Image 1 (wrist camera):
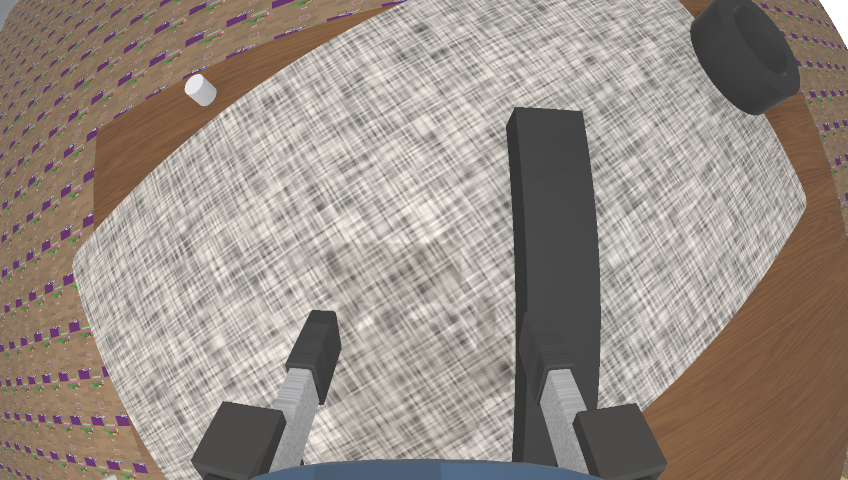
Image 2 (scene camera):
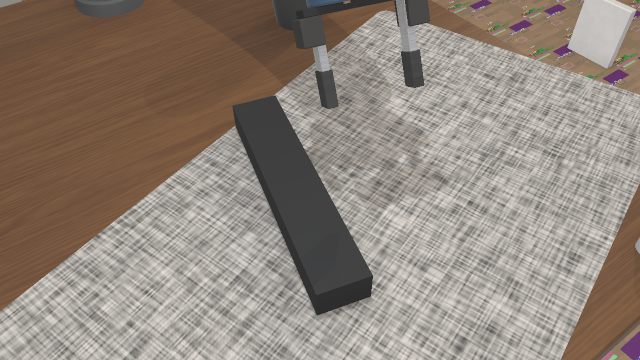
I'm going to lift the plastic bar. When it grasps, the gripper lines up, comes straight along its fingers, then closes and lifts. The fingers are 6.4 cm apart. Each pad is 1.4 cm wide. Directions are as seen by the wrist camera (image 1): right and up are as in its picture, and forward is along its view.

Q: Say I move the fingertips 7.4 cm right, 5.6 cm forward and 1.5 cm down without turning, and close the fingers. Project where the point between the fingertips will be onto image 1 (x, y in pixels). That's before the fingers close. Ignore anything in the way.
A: (567, 327)

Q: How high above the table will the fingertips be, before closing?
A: 3.0 cm

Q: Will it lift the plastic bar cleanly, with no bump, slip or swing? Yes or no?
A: Yes
